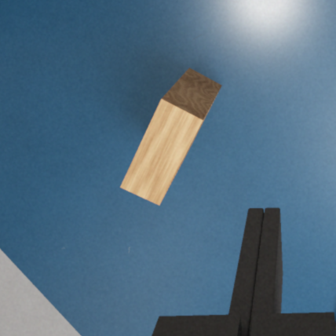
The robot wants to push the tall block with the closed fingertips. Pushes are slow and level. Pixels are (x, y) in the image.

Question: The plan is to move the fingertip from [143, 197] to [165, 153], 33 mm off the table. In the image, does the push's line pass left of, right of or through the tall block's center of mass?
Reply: Through it

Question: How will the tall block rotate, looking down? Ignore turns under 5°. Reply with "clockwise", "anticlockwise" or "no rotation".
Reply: no rotation
